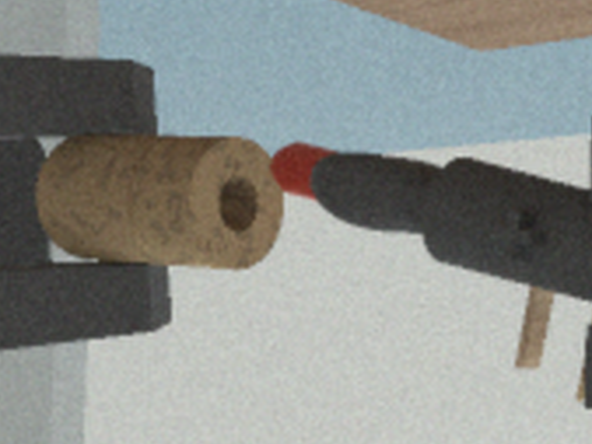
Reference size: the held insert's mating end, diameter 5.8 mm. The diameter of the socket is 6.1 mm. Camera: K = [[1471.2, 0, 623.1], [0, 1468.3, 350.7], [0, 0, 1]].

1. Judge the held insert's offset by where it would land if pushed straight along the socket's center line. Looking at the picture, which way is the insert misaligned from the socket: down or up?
Up
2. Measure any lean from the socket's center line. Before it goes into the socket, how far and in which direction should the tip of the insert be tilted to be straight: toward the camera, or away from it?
3° toward the camera
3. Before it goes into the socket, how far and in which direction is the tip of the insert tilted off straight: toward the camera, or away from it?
3° away from the camera
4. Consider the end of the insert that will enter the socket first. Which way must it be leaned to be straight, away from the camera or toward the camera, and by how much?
Toward the camera, 3°
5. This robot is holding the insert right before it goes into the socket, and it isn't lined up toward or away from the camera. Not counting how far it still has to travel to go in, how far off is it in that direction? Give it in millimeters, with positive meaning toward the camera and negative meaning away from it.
-3.5 mm
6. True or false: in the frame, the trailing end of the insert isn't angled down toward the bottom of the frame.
False
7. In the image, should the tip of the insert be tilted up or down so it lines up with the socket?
down
